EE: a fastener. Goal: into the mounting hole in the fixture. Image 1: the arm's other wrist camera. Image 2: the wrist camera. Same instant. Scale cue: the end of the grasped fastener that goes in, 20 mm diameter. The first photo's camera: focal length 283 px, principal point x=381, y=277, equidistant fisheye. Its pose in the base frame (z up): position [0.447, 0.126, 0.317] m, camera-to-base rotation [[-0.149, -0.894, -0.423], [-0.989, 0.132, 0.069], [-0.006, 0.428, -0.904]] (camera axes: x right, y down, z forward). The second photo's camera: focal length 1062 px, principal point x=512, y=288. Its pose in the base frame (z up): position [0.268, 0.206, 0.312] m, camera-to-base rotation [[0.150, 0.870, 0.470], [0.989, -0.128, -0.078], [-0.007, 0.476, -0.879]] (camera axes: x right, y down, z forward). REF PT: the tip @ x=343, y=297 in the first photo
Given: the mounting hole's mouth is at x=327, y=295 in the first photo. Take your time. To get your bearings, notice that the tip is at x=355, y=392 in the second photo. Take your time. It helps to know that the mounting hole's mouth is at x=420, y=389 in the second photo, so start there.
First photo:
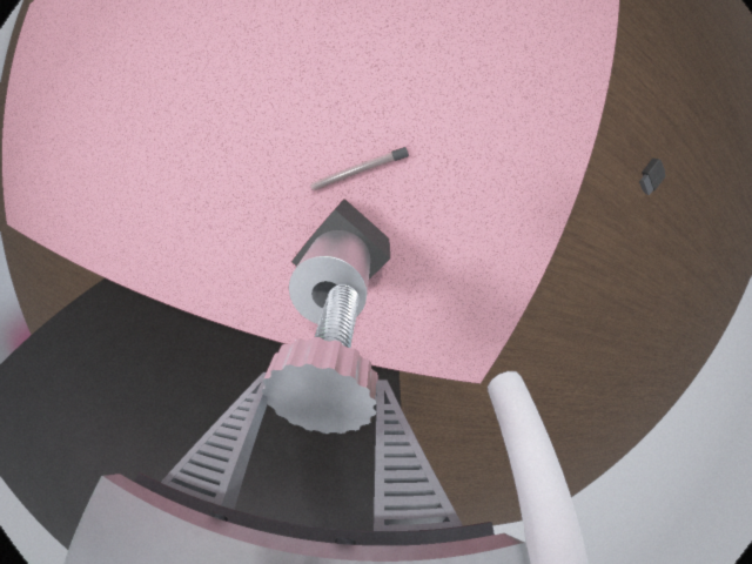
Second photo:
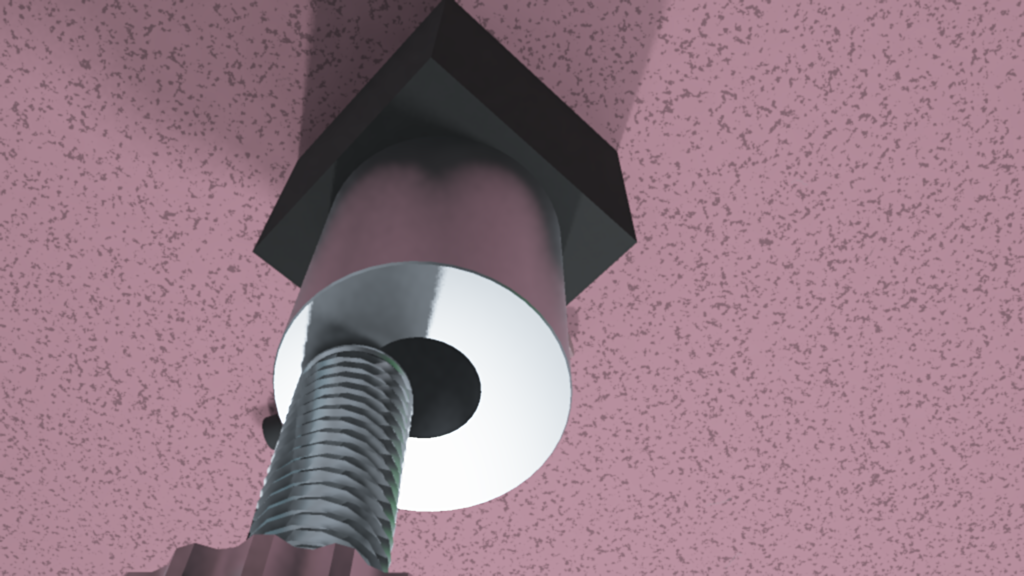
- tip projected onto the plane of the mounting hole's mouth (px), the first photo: x=344, y=296
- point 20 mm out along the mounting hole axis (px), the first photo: x=321, y=312
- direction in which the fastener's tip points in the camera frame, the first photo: [0.02, -0.47, 0.88]
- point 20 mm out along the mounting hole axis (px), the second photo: x=409, y=462
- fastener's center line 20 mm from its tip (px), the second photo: x=339, y=461
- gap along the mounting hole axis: 0.0016 m
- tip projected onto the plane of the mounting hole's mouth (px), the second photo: x=357, y=387
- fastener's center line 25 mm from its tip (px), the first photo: x=337, y=321

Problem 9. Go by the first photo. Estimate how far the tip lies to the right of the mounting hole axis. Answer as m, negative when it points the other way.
0.0104

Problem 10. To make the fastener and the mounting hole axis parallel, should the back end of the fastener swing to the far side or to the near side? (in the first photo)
near side

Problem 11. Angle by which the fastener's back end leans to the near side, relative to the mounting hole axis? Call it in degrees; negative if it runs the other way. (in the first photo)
-3
